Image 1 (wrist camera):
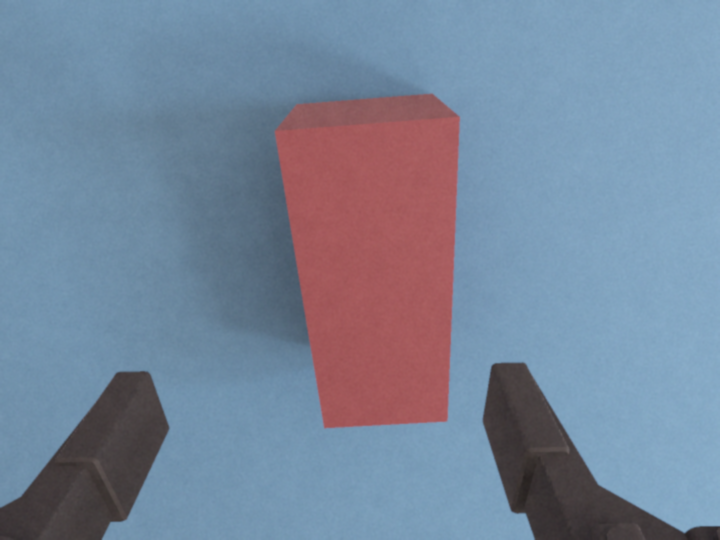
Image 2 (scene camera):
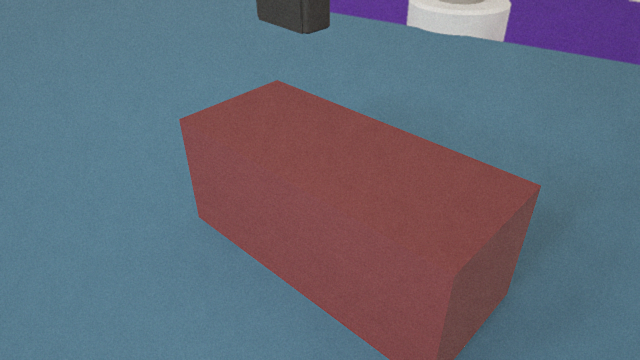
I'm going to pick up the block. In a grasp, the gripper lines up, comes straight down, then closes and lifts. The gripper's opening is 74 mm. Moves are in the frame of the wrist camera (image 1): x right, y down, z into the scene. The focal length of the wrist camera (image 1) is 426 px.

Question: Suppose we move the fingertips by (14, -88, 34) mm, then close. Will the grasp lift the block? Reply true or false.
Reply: false

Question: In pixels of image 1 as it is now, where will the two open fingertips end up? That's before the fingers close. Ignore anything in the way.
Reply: (257, 80) and (498, 73)

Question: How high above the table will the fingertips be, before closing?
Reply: 26 mm

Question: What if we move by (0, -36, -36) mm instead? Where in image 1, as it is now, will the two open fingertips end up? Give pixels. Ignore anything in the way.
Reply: (43, 228) and (561, 214)

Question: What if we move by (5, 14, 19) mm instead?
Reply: (210, 429) and (481, 423)
